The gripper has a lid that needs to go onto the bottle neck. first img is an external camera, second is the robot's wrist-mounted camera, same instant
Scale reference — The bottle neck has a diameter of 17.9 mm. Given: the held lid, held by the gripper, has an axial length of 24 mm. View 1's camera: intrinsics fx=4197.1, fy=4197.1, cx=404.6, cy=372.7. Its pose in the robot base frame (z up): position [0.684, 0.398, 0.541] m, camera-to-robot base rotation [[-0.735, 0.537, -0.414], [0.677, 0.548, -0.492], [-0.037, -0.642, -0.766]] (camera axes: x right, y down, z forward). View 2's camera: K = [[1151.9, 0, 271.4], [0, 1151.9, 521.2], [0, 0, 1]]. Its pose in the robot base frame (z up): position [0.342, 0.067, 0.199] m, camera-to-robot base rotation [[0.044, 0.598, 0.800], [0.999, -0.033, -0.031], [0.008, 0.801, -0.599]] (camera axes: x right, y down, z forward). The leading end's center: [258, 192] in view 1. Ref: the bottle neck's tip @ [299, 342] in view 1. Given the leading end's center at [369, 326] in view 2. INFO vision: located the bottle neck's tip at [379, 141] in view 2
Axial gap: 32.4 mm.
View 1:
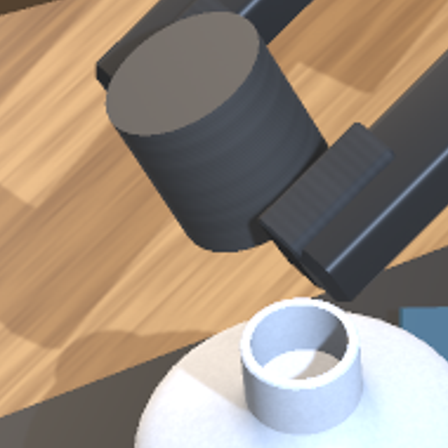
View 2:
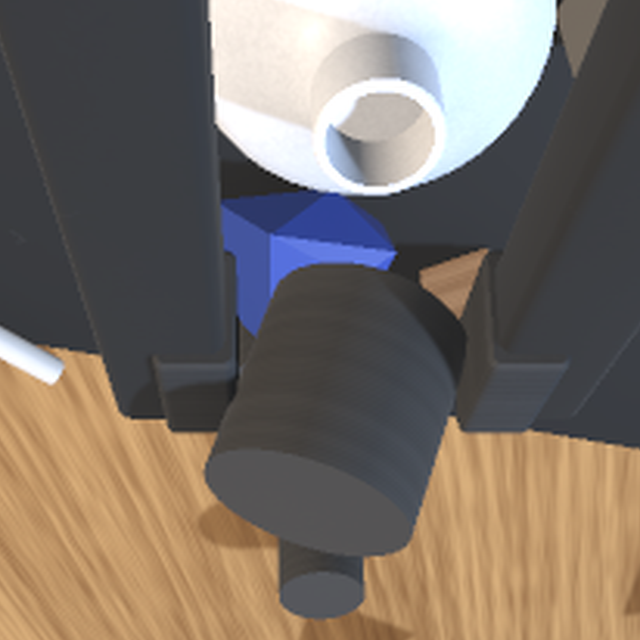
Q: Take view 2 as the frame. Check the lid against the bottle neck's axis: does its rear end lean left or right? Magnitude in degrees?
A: Left, 21°
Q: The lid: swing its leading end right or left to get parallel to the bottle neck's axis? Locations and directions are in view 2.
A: Left
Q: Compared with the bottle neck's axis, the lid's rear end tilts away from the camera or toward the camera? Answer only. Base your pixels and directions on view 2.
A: Away
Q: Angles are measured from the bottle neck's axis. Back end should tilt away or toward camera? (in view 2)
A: toward
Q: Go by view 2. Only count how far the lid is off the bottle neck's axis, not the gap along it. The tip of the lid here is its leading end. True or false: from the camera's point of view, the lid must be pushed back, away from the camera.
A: False
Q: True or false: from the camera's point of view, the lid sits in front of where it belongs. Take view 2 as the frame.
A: False
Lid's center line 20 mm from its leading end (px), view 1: [195, 94]
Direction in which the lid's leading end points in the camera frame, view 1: [0.42, 0.65, 0.63]
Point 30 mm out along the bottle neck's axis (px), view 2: [396, 295]
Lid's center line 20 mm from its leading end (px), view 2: [318, 472]
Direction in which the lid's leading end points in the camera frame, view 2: [0.32, -0.88, 0.36]
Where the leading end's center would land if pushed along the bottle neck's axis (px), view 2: [355, 157]
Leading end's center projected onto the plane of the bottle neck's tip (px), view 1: [272, 339]
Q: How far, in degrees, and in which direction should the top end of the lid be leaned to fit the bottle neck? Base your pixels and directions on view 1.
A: 22° to the right
